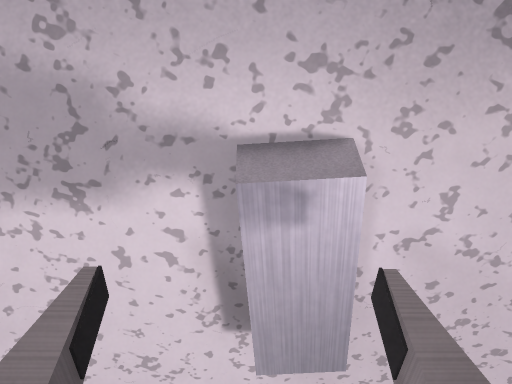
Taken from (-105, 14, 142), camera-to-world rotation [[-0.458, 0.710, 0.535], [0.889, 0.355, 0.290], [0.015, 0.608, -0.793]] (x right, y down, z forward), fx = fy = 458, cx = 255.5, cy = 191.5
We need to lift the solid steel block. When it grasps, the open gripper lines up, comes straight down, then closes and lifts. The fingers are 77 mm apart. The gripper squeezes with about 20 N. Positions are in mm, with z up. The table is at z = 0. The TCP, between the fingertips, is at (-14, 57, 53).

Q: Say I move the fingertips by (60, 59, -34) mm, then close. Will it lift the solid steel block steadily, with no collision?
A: No.

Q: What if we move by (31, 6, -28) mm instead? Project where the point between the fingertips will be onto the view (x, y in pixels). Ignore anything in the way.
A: (220, 278)
